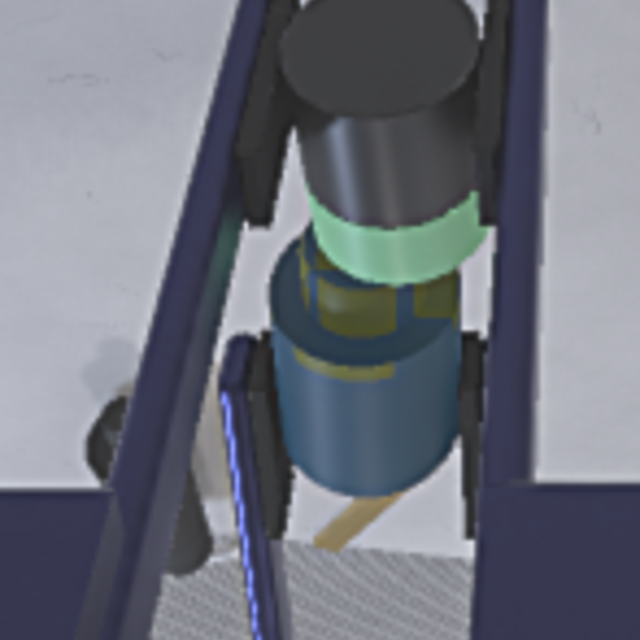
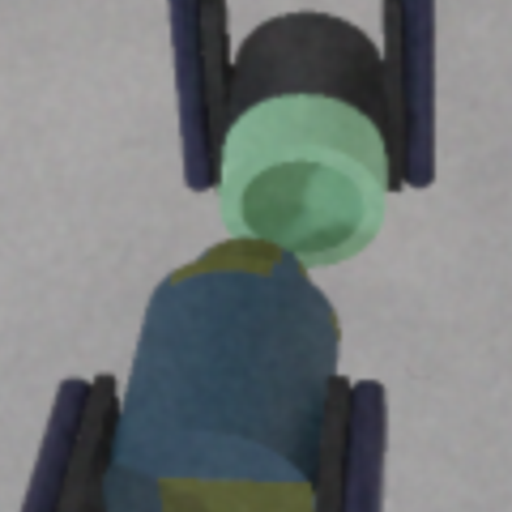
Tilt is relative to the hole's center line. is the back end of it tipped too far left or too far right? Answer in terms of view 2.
left
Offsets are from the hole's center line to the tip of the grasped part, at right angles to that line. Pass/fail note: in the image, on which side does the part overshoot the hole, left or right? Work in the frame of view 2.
Left
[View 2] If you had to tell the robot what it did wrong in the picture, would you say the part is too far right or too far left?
I'd say it's too far left.
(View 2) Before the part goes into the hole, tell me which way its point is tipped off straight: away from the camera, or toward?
Away
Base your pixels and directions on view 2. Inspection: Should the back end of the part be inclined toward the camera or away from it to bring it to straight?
The back end should be inclined 2° away from the camera.
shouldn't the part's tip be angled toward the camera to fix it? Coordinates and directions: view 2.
yes
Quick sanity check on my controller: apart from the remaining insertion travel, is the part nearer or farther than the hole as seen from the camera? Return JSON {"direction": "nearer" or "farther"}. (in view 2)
{"direction": "farther"}
